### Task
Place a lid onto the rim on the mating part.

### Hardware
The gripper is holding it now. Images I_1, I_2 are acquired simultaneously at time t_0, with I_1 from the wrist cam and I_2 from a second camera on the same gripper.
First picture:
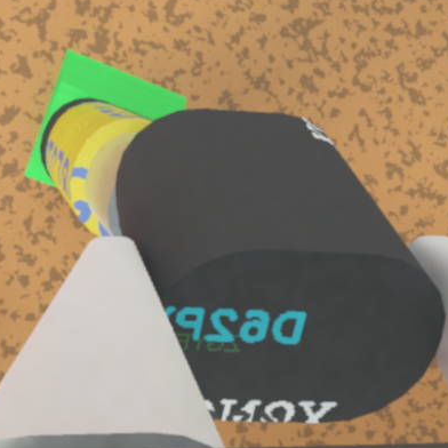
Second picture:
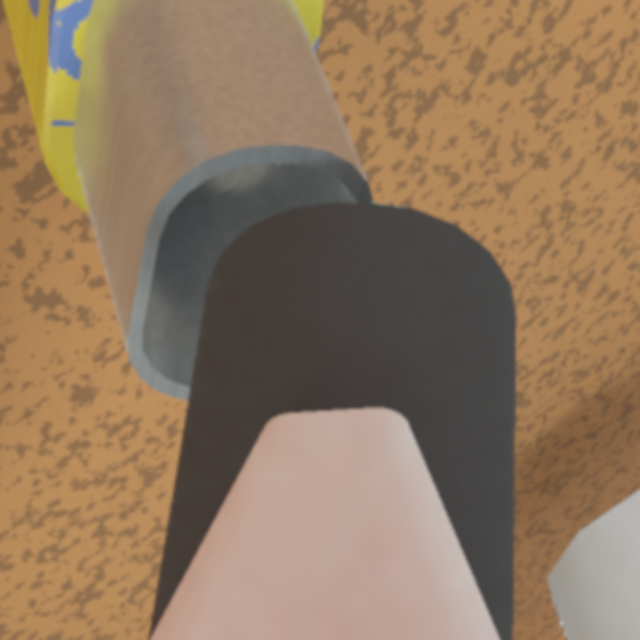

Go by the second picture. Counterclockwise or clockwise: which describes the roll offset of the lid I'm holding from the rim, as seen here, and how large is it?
Counterclockwise, 18°.

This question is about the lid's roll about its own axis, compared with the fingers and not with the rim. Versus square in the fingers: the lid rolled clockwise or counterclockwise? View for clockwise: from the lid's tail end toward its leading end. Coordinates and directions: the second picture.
Clockwise

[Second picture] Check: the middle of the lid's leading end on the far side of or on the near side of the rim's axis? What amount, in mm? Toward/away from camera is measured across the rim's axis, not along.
Far side, 2.8 mm

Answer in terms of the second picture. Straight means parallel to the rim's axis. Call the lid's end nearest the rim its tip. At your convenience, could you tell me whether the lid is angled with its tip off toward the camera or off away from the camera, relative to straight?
Away

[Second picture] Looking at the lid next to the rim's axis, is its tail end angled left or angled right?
Left

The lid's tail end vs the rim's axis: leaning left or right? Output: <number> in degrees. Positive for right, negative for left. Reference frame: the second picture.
-19
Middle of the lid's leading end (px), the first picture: [227, 183]
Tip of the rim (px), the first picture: [193, 218]
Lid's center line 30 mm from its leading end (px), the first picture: [285, 318]
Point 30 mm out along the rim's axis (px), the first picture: [264, 271]
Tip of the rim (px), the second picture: [248, 285]
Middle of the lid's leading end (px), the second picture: [365, 363]
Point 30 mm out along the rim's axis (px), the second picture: [357, 609]
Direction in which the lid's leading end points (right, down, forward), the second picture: [0.06, -0.85, 0.52]
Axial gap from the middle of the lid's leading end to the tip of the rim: 8.6 mm
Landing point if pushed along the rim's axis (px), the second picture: [334, 281]
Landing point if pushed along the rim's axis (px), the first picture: [209, 174]
